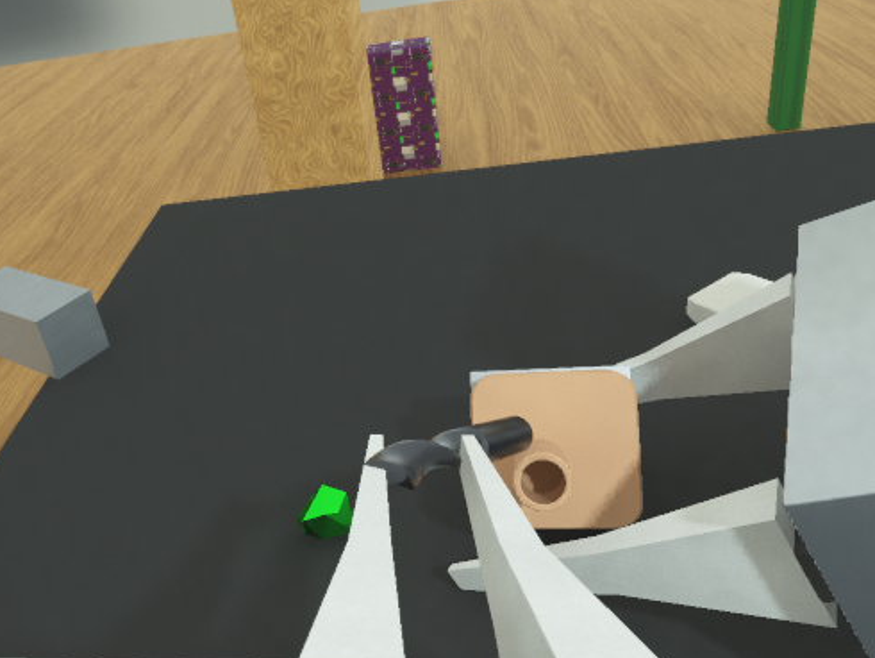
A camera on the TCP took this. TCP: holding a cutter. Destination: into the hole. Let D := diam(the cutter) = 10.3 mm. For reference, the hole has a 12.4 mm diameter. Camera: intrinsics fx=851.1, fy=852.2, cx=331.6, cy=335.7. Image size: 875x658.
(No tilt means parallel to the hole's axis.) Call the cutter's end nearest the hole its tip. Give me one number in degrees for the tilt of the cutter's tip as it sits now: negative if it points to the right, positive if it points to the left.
-19°

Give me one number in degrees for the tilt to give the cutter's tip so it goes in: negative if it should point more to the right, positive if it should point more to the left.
+19°

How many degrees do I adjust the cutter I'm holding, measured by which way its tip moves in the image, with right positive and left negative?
-19°

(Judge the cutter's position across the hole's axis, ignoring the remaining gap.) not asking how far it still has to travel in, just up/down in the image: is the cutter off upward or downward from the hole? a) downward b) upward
b

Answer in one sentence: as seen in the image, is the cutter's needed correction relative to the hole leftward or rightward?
Its needed correction is rightward.

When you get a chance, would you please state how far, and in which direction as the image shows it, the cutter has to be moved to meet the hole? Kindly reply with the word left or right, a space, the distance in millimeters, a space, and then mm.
right 7 mm
